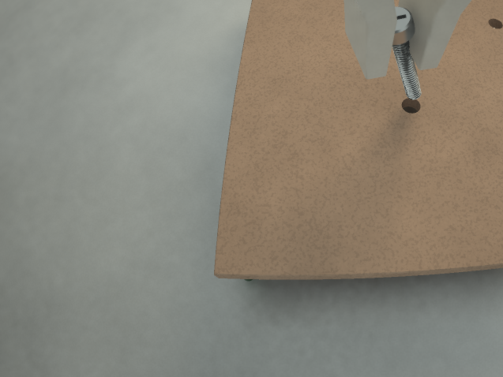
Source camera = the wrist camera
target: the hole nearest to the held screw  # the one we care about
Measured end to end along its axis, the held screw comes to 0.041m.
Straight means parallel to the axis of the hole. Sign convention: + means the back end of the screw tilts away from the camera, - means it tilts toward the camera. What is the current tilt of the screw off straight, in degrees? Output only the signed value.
-8
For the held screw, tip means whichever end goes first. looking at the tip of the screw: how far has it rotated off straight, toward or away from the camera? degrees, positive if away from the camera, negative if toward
+8°
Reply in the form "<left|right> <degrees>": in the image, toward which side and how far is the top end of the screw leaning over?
left 15
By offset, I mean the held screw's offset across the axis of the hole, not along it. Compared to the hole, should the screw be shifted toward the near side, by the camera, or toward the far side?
Toward the near side, 3 mm.
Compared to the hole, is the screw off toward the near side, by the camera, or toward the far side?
Toward the far side, 3 mm.
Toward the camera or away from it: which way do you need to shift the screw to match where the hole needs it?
Toward
